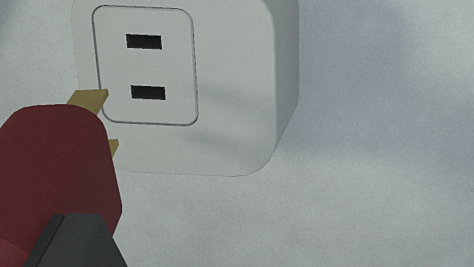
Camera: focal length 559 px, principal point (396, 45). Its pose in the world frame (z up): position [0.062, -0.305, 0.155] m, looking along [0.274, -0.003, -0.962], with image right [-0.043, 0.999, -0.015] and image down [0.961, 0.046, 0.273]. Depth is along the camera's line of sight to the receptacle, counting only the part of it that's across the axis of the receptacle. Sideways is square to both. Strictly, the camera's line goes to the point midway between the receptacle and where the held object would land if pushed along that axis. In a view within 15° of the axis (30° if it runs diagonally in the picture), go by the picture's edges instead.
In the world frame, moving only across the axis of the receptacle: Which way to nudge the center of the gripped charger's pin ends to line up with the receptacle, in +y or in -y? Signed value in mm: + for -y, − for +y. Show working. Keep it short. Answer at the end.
Move down in the image ≈ -2.7 mm, along [0.79, 0.61, 0.00]
Move away from the camera ≈ -8.0 mm, along [0.61, -0.79, 0.00]
y: -2.7 × 0.61 + -8.0 × -0.79 = 4.7 mm
Answer: -4.7

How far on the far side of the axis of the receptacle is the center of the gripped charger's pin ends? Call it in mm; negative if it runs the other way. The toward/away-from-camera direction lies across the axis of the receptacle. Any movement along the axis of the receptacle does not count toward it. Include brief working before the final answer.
Tip at (98, 117), receptacle at (146, 67)
Gap along the axis ≈ 13.9 mm
Pushed straight in, it lands at (128, 94)
Its miss has a component of 30.6 px away from the camera
Scale that way ≈ 3.83 px/mm
Offset = 30.6 / 3.83 = 8.0 mm
Answer: 8.0

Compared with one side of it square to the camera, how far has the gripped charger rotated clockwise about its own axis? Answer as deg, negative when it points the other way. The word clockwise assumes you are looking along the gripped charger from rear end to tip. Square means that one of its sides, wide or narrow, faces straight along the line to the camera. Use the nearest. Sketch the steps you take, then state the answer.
Across its tip, its midline runs from (82, 118) to (114, 116)
Square to the camera, that would run from (83, 111) to (112, 123)
So it's rolled about 33° counterclockwise
Answer: -33

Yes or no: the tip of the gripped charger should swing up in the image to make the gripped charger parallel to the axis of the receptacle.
No

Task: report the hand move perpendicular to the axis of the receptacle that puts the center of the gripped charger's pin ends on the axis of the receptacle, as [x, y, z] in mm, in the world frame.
[-7.0, 4.7, 0.0]

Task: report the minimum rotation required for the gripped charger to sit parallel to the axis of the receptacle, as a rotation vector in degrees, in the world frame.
[11, -9, 0]

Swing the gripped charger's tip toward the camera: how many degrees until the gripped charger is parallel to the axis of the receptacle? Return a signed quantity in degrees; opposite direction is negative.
3

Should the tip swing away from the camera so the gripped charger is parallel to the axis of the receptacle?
No

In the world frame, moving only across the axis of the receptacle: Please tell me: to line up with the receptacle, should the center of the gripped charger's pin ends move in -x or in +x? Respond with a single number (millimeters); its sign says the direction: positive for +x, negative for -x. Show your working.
Move down in the image ≈ -2.7 mm, along [0.79, 0.61, 0.00]
Move away from the camera ≈ -8.0 mm, along [0.61, -0.79, 0.00]
x: -2.7 × 0.79 + -8.0 × 0.61 = -7.0 mm
Answer: -7.0

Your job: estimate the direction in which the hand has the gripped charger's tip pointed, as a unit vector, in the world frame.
[-0.16, -0.19, -0.97]
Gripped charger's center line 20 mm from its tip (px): (64, 175)
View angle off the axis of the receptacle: 31°
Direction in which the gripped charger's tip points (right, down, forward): [-0.16, -0.43, 0.89]
